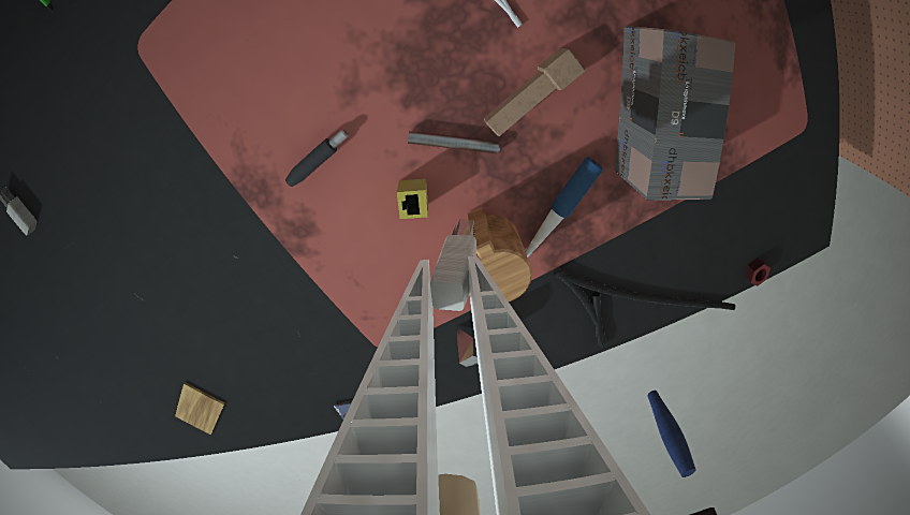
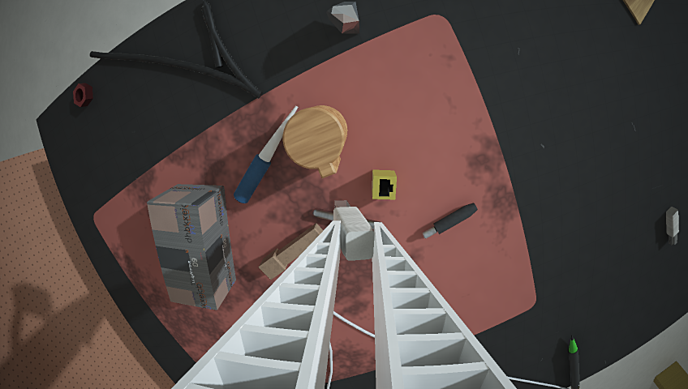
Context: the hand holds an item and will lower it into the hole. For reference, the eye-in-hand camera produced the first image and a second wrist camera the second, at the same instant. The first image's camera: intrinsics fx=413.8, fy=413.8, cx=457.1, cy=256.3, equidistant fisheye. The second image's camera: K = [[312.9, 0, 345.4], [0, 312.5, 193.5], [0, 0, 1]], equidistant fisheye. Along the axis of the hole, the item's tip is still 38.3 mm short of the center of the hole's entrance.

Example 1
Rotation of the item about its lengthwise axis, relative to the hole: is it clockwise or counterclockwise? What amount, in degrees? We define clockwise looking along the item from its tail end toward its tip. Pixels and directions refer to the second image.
0 degrees
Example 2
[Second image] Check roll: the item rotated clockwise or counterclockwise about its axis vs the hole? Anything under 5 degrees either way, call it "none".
none
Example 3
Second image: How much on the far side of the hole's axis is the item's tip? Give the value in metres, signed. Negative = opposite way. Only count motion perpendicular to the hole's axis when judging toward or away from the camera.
+0.0006
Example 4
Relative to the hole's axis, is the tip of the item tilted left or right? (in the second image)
left
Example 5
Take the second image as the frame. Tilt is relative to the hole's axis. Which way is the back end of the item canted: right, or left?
It's canted right.
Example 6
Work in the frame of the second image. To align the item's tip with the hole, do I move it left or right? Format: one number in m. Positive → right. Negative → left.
+0.0269
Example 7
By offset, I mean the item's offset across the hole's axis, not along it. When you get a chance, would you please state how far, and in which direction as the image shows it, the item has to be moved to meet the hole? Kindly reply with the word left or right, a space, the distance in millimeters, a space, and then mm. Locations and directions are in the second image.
right 26.9 mm
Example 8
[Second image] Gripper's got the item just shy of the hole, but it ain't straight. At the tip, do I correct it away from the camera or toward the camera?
Toward
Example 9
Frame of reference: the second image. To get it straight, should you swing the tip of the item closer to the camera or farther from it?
closer
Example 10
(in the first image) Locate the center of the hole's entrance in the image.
(412, 204)
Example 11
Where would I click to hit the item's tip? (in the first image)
(467, 230)
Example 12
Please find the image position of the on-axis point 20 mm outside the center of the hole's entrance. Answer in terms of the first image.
(410, 221)
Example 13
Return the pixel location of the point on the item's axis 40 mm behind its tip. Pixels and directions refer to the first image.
(450, 284)
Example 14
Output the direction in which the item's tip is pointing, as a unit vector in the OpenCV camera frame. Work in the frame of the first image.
[0.18, -0.56, 0.81]
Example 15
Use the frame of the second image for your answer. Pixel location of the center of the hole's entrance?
(384, 187)
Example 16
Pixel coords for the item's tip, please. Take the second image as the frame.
(340, 210)
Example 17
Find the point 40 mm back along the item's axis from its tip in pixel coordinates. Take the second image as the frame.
(356, 239)
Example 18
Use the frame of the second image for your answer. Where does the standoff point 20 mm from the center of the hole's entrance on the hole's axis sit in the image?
(386, 197)
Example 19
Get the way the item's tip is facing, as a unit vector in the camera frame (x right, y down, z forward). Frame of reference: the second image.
[-0.19, -0.26, 0.95]
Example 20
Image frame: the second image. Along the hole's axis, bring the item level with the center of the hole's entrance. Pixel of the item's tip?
(344, 189)
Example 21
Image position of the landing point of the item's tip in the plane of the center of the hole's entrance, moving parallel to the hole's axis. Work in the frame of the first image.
(461, 197)
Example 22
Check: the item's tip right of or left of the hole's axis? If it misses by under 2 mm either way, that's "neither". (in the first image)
right
